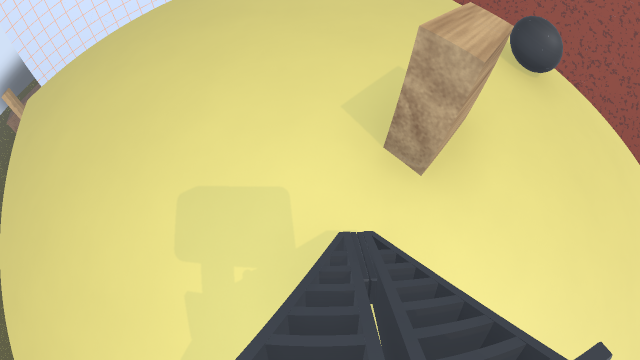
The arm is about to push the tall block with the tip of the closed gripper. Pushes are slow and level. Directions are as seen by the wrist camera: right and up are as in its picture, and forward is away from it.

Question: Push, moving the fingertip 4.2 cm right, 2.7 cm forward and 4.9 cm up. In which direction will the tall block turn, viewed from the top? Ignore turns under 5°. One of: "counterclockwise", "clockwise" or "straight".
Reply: straight
